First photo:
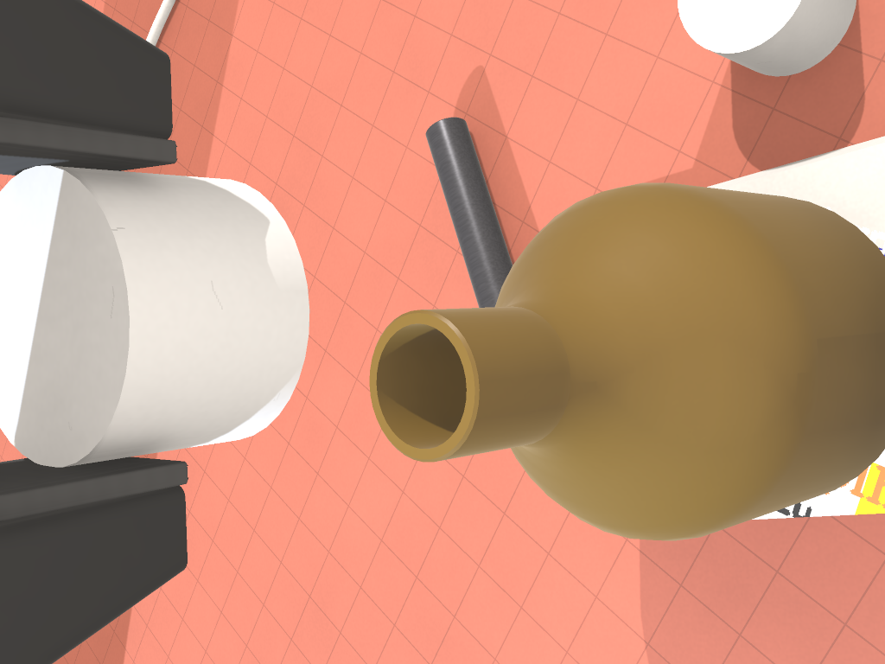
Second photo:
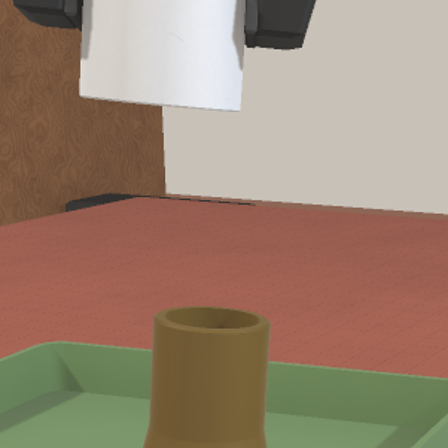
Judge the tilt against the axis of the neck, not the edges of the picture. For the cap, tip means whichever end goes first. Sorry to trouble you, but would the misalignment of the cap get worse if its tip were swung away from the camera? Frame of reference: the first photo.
Yes

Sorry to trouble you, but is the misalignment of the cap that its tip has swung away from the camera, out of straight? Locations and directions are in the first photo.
Yes

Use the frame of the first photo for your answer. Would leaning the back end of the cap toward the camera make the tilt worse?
Yes

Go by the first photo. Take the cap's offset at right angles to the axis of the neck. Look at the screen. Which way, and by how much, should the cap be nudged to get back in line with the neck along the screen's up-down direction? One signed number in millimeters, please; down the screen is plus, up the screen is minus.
+10.0 mm

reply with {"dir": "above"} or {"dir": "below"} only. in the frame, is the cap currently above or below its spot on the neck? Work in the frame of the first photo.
{"dir": "above"}

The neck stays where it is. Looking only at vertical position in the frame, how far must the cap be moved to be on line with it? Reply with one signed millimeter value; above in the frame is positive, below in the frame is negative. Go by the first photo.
-10.0 mm

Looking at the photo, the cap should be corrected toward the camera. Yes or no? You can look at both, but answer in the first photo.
No
